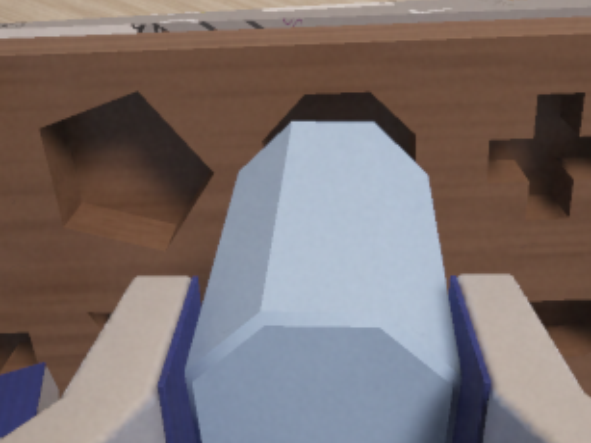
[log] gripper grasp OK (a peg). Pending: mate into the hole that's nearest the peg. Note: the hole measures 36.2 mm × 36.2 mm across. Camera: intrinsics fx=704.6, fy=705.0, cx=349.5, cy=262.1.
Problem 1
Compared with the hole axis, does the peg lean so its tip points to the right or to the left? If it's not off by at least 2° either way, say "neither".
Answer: Right

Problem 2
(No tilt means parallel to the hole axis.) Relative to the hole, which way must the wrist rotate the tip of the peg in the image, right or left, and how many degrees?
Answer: Left, 3 degrees

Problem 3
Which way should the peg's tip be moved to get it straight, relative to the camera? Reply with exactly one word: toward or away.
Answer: away

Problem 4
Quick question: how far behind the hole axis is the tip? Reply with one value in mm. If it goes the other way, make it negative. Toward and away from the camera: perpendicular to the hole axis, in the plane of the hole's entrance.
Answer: -6

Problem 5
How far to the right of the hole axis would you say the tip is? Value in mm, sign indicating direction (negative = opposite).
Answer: -2

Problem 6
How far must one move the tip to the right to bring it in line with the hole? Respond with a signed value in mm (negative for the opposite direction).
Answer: +2
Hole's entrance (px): (340, 168)
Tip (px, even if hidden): (333, 203)
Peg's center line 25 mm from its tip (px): (329, 282)
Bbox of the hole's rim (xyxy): [262, 92, 415, 236]
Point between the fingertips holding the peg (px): (325, 342)
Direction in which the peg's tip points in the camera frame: [0.01, -0.59, 0.81]
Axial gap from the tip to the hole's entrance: 34 mm
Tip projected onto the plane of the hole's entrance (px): (331, 145)
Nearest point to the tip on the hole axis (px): (343, 229)
